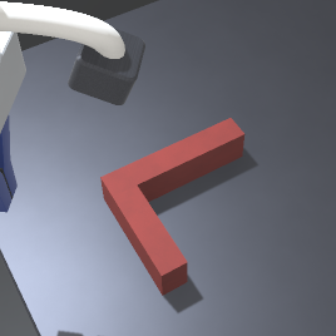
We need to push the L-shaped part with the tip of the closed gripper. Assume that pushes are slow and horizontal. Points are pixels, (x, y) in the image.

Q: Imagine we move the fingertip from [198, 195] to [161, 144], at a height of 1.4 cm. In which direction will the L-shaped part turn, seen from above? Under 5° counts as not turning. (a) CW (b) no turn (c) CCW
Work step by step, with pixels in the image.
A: In the image, it goes mostly up.
The center of mass is at [165, 192].
The push's line passes right of the center of mass.
Pushing up, right of the center of mass, turns it counterclockwise.
Answer: c
